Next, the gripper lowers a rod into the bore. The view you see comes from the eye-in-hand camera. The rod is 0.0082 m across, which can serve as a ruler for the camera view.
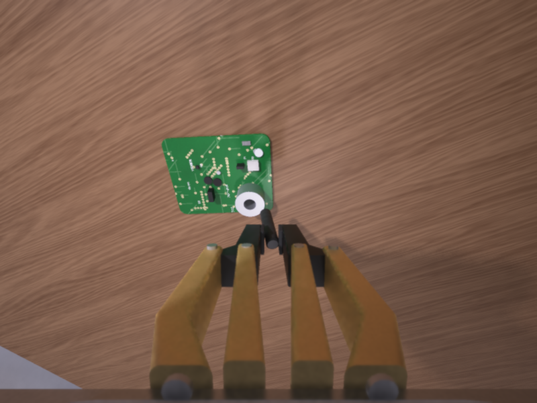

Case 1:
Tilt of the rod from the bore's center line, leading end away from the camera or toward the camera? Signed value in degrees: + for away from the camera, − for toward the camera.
6
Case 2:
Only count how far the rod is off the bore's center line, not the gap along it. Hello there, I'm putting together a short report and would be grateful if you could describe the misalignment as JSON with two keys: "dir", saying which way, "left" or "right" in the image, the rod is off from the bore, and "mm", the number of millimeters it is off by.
{"dir": "right", "mm": 12.4}
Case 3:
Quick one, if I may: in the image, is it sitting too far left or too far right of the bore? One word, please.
right
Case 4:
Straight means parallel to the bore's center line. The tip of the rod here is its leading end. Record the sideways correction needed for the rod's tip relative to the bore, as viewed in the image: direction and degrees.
Right, 7°
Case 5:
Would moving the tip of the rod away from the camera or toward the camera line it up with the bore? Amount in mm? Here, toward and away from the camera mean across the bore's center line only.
Away, 5.0 mm
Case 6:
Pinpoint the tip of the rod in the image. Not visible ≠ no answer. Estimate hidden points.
(265, 212)
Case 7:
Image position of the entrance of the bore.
(249, 204)
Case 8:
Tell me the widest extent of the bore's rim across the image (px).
13 px
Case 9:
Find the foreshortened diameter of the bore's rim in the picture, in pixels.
11 px
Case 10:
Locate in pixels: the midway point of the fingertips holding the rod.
(271, 235)
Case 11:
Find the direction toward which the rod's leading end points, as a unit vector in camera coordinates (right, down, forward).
[-0.13, -0.44, 0.89]
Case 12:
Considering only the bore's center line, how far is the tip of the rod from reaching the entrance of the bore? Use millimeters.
17.2 mm
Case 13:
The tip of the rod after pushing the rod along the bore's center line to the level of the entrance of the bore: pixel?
(265, 200)
